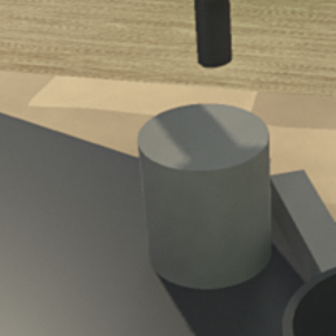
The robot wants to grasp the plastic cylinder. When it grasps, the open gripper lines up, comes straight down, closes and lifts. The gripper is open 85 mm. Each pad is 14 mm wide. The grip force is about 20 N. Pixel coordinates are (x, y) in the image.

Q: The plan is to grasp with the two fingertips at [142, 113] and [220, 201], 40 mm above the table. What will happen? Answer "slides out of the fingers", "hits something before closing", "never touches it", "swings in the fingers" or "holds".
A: hits something before closing
